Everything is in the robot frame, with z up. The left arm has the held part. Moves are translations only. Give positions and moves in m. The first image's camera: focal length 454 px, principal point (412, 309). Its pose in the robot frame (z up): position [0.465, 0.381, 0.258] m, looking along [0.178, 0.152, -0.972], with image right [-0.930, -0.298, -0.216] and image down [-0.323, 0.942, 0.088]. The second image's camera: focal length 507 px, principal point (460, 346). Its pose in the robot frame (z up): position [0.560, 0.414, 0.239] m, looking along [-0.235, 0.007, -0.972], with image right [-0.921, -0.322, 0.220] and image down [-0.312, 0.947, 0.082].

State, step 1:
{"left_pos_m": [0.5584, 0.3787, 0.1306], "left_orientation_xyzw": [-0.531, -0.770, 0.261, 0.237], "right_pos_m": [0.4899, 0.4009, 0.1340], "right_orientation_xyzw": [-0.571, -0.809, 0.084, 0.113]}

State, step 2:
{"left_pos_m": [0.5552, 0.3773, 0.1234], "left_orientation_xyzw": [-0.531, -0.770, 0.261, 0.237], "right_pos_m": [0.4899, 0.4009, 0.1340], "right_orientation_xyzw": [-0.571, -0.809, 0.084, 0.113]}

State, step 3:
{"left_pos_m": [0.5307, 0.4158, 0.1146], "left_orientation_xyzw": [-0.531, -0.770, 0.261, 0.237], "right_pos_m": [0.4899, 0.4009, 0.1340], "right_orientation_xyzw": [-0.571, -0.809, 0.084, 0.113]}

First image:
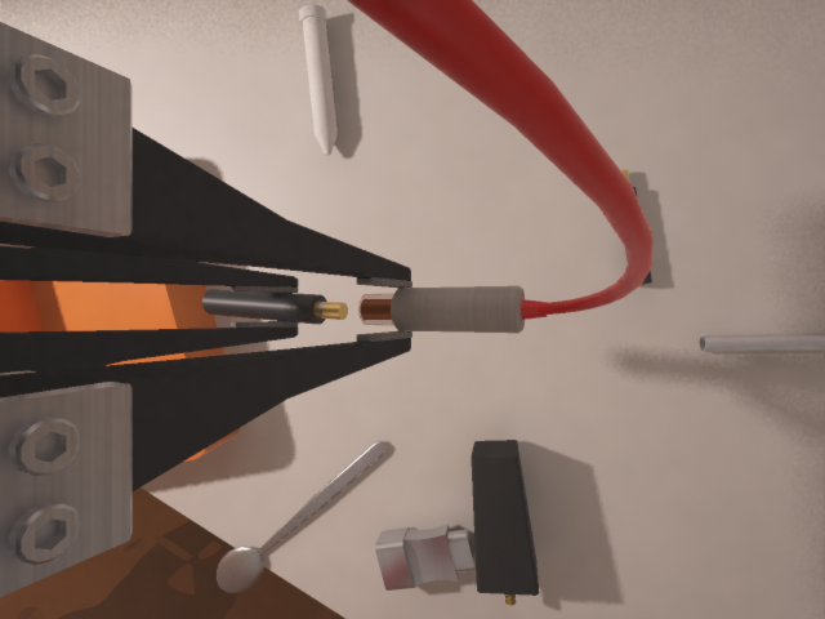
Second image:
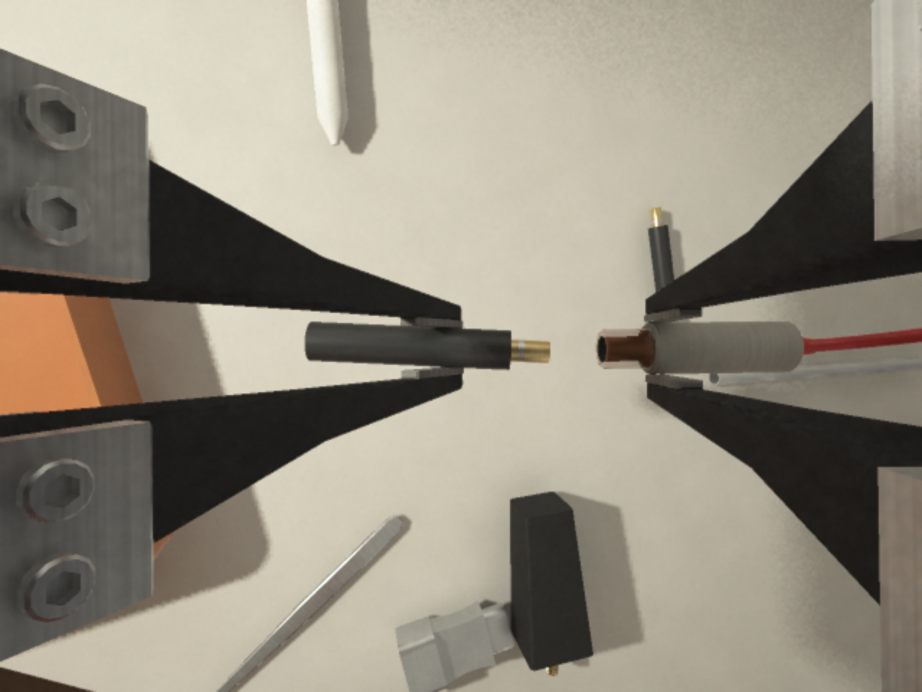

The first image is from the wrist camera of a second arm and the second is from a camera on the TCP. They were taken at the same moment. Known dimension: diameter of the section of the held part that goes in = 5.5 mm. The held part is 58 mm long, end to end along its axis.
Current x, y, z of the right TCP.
[0.4899, 0.4009, 0.1340]
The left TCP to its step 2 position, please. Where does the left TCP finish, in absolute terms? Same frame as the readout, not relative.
[0.5552, 0.3773, 0.1234]
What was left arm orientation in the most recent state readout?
[-0.531, -0.770, 0.261, 0.237]
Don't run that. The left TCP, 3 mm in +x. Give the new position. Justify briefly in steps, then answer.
Now at [0.5307, 0.4158, 0.1146]
Move by [0.0030, 0.0000, 0.0000]
x: 0.5307 + 0.0030 = 0.5337
y: 0.4158 + 0.0000 = 0.4158
z: 0.1146 + 0.0000 = 0.1146
Final answer: [0.5337, 0.4158, 0.1146]
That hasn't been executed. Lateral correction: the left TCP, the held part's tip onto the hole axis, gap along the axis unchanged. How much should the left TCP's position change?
[0.0013, -0.0007, 0.0061]
